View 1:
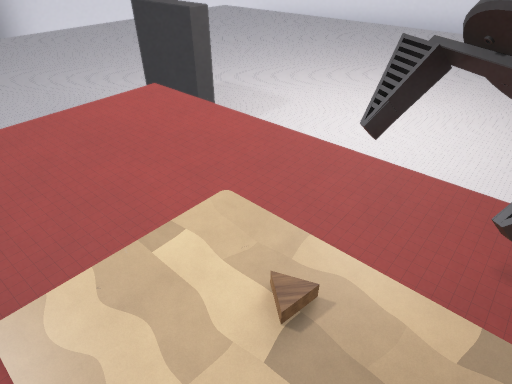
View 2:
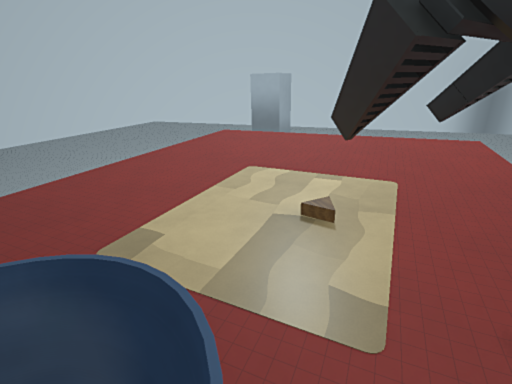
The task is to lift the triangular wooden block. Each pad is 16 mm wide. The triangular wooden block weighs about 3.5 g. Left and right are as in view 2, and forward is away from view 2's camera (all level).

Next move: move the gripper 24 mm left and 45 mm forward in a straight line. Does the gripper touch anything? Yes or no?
No
